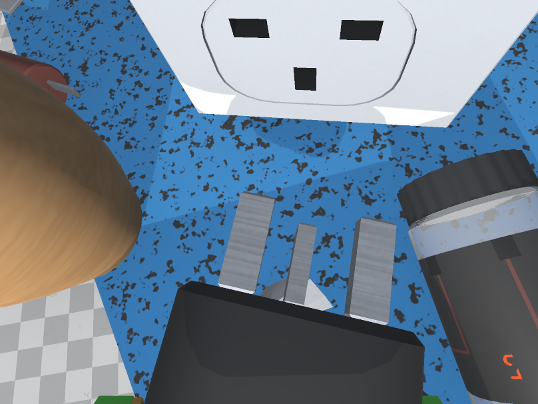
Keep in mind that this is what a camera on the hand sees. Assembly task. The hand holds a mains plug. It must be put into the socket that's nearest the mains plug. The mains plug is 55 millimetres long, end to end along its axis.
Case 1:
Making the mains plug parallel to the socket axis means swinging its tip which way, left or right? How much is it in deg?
Left, 5°
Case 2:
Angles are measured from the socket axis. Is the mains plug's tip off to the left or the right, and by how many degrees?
The right, 5°
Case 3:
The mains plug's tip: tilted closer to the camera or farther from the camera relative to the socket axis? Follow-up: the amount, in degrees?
Farther, 2°
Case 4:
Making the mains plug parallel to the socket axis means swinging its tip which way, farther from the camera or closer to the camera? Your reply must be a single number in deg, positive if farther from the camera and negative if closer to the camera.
-2
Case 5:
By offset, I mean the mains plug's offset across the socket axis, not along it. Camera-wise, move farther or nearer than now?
Nearer
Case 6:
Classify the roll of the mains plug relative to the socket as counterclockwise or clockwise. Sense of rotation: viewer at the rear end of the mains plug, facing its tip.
Clockwise
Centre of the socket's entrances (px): [304, 60]
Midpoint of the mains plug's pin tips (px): [310, 219]
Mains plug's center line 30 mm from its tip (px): [282, 380]
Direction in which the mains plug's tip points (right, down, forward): [0.21, -0.91, 0.36]
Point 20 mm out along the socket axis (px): [295, 141]
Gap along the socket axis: 3.40 cm
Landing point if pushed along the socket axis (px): [322, 82]
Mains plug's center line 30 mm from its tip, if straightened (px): [296, 382]
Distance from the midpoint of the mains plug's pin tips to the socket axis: 0.94 cm
